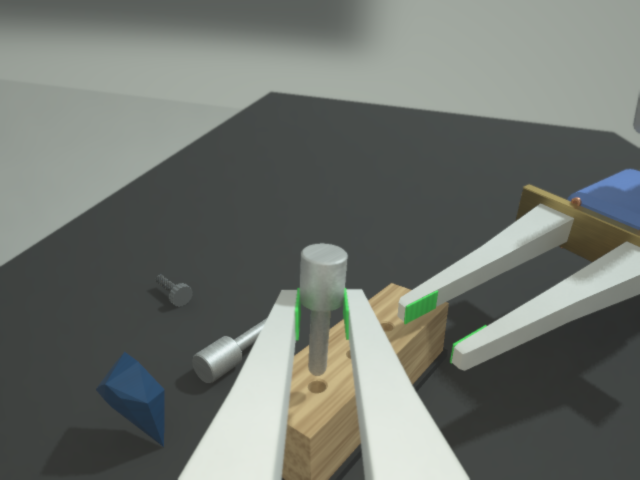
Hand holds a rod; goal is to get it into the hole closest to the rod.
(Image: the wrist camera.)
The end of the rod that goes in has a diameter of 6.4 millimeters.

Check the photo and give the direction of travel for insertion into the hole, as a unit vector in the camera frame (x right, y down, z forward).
[0.00, 0.91, 0.41]
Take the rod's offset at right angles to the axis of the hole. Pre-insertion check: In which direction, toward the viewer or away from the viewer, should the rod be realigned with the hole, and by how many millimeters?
Away from the viewer, 2.5 mm
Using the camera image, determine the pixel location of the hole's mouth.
(316,385)
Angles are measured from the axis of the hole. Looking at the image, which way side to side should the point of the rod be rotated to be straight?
Right
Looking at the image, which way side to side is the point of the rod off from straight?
Left
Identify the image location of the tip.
(316,373)
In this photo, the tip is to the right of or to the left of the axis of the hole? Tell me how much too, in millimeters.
Right, 0.1 mm
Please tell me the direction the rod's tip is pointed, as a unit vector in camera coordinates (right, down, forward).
[-0.05, 0.91, 0.41]
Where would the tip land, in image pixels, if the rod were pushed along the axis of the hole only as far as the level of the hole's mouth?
(317,390)
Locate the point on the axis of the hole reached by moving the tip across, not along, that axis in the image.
(316,368)
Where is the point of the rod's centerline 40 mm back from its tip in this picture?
(323,270)
